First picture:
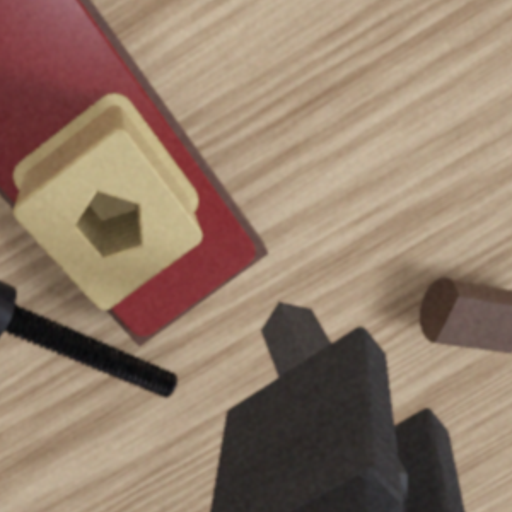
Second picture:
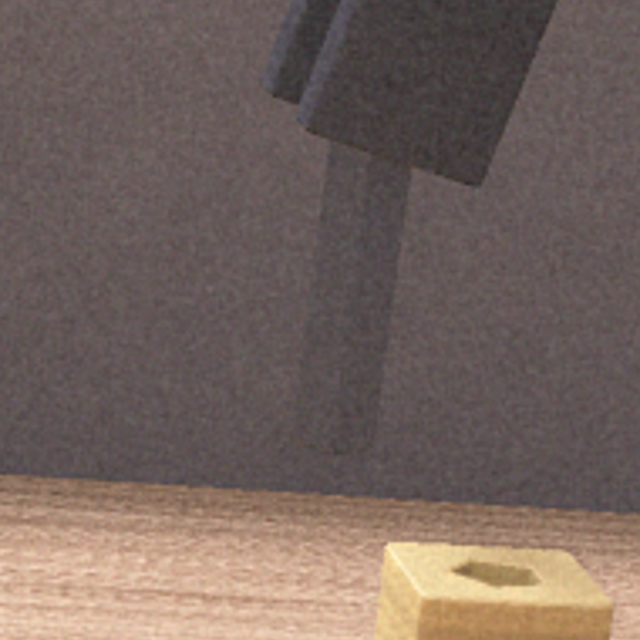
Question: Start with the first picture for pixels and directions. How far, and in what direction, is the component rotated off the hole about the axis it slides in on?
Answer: 5 degrees counterclockwise
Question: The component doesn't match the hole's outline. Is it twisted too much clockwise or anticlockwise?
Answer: anticlockwise
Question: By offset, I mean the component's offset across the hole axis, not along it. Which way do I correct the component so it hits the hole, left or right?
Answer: left
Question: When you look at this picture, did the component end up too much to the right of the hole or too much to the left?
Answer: right
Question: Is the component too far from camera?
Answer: Yes
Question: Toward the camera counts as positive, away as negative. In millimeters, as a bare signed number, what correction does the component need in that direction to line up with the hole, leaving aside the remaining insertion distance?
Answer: 27
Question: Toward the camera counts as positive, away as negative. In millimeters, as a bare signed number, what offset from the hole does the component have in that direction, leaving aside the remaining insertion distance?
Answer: -27
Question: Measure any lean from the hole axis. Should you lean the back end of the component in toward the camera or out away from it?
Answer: away
